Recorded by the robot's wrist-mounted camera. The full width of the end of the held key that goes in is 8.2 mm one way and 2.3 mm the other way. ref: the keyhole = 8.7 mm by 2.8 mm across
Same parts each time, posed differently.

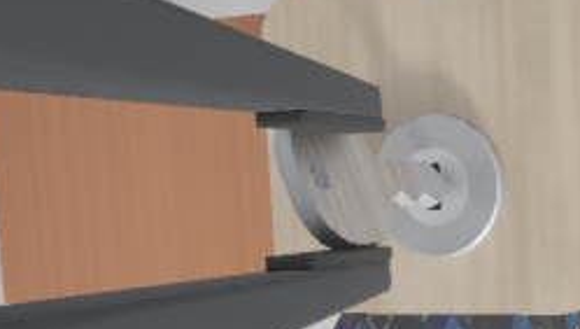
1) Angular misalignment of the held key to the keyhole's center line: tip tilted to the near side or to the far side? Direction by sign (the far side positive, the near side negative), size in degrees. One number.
-2
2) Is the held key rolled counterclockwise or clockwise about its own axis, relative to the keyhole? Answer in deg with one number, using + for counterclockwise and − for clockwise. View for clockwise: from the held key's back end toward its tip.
22
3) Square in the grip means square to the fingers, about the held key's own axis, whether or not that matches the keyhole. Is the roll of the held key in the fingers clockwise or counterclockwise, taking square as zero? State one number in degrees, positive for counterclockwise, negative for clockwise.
22

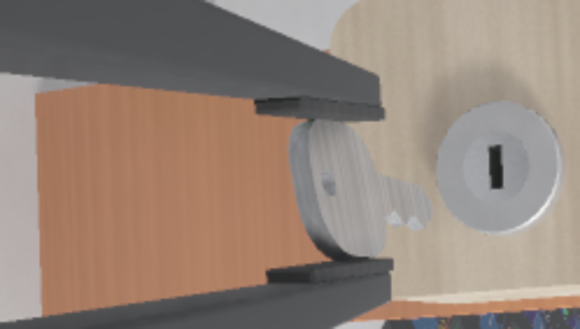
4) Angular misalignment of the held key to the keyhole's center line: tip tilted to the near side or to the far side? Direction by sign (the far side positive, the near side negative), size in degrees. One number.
2
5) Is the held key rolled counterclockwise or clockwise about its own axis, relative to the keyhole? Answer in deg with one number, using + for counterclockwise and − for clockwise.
9
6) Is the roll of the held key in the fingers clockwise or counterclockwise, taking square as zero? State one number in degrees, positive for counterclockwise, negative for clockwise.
12

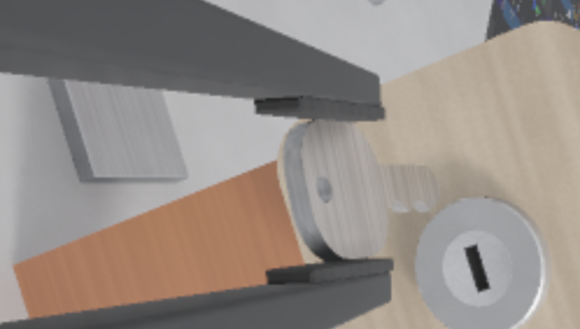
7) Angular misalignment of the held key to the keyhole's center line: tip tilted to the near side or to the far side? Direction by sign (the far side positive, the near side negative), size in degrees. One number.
0
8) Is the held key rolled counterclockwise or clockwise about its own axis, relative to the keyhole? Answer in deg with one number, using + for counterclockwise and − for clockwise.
-7
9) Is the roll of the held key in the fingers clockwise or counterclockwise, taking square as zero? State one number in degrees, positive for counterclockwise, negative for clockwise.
10

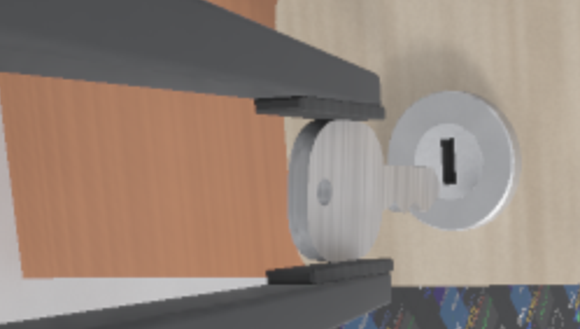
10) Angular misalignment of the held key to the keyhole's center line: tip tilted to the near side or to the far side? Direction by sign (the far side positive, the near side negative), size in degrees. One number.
0
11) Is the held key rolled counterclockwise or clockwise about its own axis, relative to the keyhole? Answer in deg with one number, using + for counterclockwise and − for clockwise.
-6
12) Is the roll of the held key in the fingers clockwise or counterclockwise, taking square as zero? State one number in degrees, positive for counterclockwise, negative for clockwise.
-6

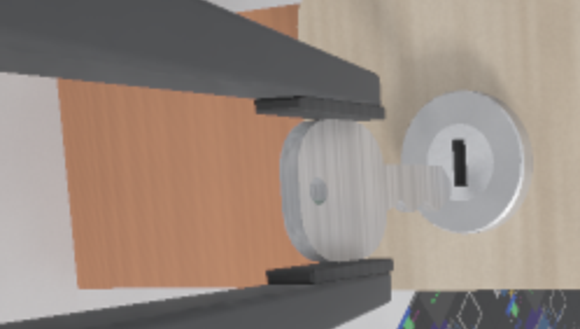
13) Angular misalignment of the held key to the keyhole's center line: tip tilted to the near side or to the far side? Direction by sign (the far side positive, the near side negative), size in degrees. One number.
0
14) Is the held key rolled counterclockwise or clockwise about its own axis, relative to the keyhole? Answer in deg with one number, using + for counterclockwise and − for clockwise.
0
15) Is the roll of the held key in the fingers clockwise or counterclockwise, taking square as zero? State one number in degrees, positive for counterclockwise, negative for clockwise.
0

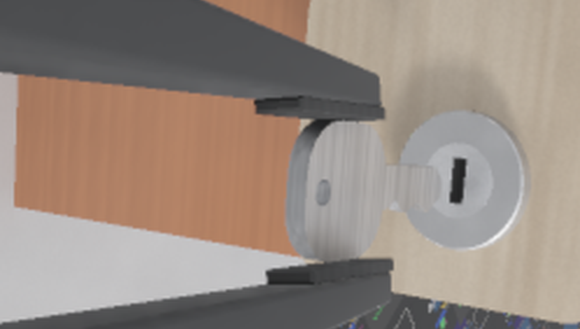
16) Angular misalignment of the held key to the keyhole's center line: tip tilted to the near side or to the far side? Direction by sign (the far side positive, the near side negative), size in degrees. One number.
-1
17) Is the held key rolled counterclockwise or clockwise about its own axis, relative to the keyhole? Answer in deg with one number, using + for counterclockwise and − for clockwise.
0
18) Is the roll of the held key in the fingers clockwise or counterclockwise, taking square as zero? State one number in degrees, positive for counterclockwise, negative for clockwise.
-9

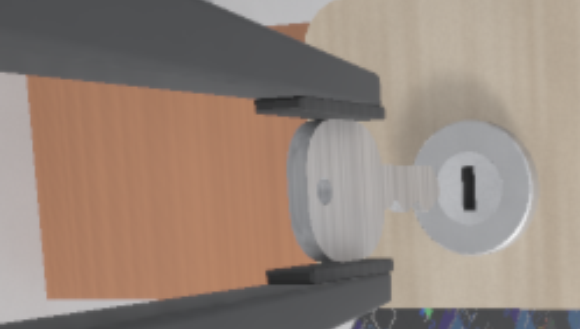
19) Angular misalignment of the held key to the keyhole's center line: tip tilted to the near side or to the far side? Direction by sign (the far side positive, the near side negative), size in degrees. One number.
0
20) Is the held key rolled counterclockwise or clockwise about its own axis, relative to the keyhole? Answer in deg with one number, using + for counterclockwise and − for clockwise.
0
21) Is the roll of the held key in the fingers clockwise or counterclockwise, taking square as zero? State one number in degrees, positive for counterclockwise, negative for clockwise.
0
